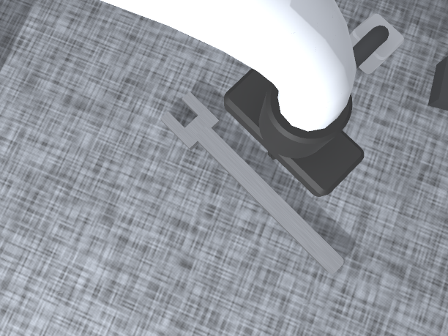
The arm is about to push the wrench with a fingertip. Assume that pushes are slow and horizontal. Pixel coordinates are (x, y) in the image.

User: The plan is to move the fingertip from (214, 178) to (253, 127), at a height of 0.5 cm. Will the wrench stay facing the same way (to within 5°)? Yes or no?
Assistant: No
